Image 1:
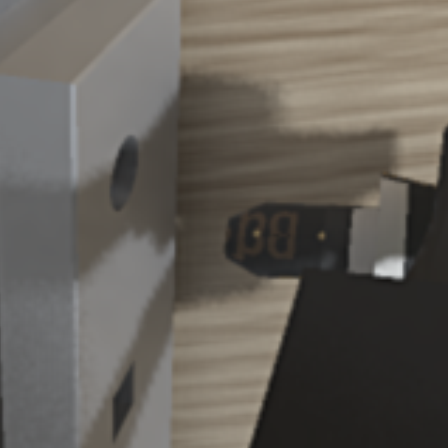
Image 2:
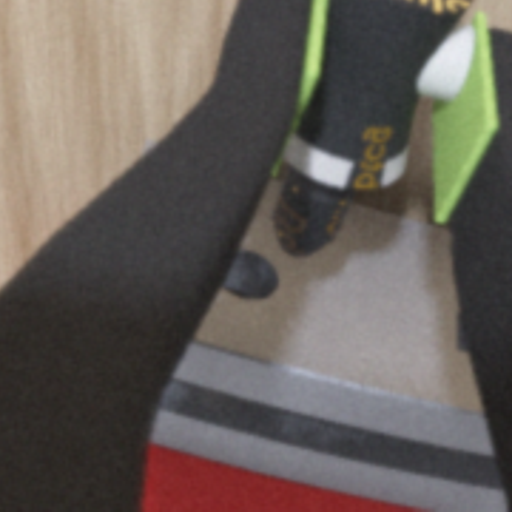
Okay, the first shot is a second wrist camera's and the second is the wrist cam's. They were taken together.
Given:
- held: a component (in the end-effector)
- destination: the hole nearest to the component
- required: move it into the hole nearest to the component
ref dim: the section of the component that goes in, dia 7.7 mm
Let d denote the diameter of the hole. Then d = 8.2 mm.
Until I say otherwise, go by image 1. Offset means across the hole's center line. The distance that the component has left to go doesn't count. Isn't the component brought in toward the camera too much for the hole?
Yes
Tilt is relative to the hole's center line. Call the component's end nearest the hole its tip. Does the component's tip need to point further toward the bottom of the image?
No
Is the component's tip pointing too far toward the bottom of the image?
Yes
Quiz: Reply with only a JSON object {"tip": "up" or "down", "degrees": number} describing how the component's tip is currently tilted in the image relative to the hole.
{"tip": "down", "degrees": 5}
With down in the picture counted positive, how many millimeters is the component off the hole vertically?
5.3 mm
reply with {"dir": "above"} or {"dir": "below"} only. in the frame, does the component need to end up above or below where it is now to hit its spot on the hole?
{"dir": "above"}
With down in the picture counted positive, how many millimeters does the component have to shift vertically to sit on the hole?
-5.3 mm
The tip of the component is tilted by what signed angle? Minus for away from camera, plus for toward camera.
+3°
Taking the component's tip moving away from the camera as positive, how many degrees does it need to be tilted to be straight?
3°
